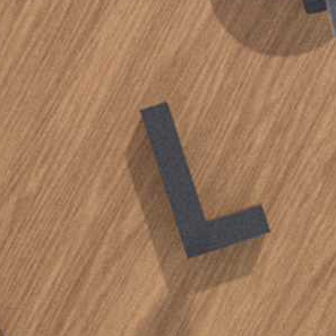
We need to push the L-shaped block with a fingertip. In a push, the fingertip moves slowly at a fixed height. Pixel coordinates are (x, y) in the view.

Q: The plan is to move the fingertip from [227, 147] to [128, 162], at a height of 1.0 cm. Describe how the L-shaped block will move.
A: It slides, and turns counterclockwise by about 40° (seen from above).

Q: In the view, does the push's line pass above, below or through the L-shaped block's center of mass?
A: Above it

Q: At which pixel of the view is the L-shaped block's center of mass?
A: [194, 192]
